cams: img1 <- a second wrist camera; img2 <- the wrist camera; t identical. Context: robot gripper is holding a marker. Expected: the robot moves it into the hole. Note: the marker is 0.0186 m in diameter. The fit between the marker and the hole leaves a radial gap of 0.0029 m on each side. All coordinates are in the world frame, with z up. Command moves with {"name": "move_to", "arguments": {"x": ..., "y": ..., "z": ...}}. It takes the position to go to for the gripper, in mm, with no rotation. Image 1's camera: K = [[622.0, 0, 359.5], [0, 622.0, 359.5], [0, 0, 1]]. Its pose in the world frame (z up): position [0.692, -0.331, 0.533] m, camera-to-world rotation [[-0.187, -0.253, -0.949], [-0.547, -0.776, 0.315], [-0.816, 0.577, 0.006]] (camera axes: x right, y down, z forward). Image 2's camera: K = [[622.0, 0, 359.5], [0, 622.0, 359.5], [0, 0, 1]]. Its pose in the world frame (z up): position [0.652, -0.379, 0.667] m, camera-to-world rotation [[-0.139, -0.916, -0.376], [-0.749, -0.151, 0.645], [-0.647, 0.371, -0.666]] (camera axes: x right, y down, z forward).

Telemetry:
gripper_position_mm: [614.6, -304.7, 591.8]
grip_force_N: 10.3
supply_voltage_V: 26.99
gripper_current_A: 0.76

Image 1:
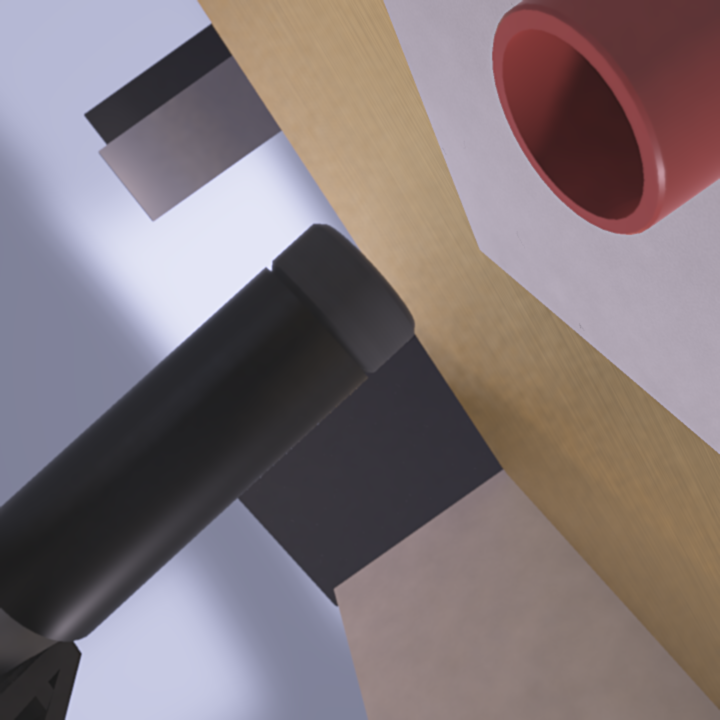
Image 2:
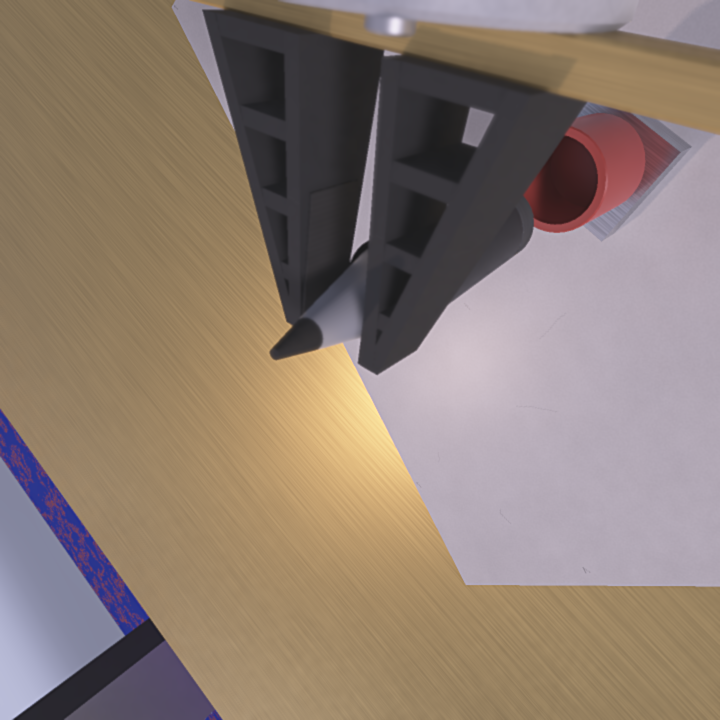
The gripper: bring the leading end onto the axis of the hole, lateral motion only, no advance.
{"name": "move_to", "arguments": {"x": 619.6, "y": -306.5, "z": 591.8}}
